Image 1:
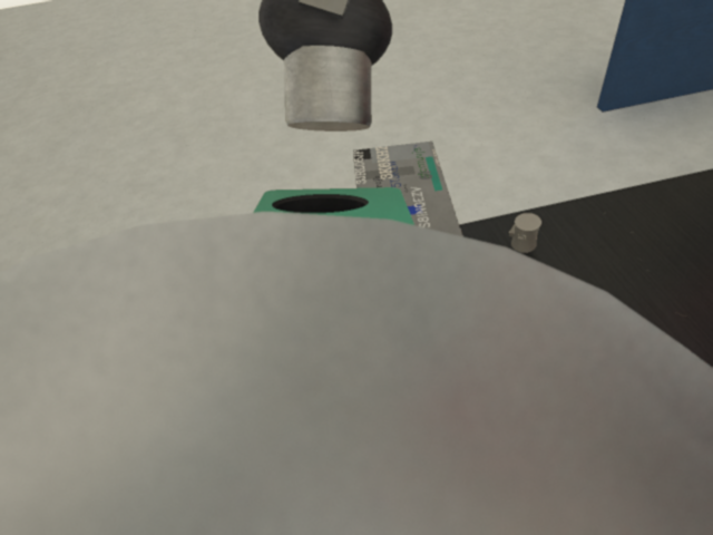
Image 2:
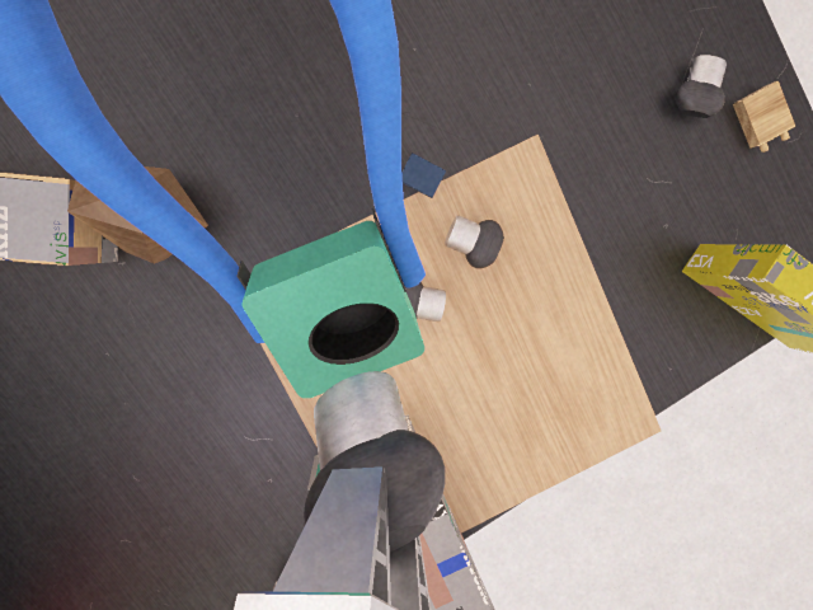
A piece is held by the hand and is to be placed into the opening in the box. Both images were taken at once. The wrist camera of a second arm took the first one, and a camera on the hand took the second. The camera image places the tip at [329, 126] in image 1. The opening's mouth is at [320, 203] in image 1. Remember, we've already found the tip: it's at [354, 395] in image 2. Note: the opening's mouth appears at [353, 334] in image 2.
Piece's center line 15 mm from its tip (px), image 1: [328, 71]
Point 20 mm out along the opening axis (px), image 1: [317, 131]
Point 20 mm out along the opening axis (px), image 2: [357, 375]
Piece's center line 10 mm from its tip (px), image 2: [360, 428]
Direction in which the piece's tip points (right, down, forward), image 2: [-0.22, -0.70, 0.68]
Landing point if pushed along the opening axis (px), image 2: [350, 352]
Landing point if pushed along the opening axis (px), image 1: [331, 197]

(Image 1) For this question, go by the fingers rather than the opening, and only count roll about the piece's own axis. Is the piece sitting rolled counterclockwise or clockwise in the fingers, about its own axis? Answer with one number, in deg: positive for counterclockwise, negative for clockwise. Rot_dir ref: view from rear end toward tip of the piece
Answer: +16

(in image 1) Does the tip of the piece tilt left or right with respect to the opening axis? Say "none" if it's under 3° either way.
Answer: none

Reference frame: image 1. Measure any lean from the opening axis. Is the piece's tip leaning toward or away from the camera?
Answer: It's leaning toward the camera.

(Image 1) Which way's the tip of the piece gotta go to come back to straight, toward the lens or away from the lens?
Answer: Away

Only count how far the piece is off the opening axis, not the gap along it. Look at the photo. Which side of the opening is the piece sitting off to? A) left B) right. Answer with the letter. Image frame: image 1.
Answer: B

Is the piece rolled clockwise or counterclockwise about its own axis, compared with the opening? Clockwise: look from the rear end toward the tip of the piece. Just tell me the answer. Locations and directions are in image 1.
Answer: Counterclockwise

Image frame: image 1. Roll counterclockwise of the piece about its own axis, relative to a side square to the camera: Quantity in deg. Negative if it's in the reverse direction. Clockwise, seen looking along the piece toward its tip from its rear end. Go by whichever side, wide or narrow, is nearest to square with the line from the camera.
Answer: +14

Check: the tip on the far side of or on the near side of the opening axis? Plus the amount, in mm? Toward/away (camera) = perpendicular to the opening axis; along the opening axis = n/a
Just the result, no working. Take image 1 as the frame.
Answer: Far side, 5.1 mm

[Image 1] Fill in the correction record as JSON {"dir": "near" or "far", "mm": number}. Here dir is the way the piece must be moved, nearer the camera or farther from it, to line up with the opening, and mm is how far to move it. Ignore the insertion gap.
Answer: {"dir": "near", "mm": 5.1}
